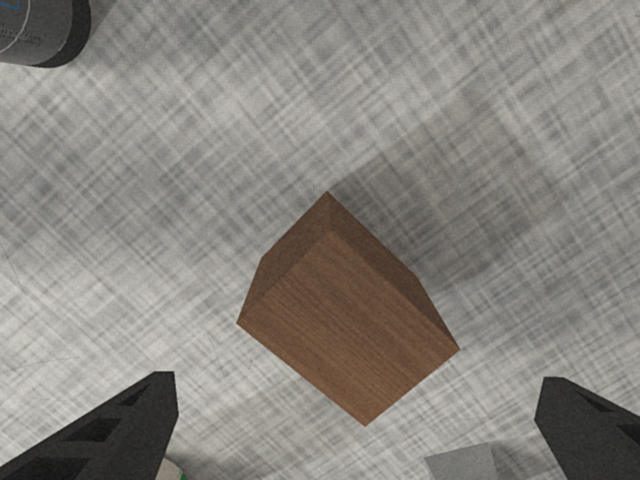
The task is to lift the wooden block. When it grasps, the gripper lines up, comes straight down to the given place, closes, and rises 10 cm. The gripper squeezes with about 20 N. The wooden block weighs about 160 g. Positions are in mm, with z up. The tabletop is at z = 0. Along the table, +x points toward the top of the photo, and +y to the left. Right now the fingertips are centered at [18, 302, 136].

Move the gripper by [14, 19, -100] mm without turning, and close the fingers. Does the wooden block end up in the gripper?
No

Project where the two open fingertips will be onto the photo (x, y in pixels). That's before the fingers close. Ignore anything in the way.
[206, 214] and [382, 217]

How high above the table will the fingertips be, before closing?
35 mm
